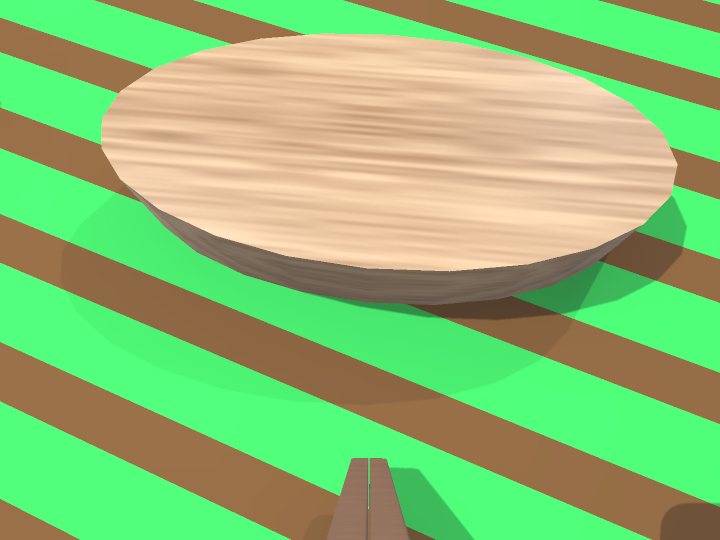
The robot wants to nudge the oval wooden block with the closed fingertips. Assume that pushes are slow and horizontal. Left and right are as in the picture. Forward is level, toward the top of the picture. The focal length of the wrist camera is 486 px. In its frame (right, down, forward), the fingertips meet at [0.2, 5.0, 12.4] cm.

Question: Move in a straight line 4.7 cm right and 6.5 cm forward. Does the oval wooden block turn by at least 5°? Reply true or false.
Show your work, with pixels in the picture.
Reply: The push goes from [369, 468] to [524, 234].
In the picture, it goes mostly up.
The center of mass is at [379, 170]. Projected to the push's height, it's at [379, 175].
The push's line passes right of the center of mass.
Pushing up, right of the center of mass, turns it counterclockwise.
Answer: true

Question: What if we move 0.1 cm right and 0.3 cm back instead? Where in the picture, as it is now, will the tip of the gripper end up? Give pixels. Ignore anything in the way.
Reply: [371, 482]

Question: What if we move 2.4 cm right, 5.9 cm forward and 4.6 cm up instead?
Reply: [482, 168]
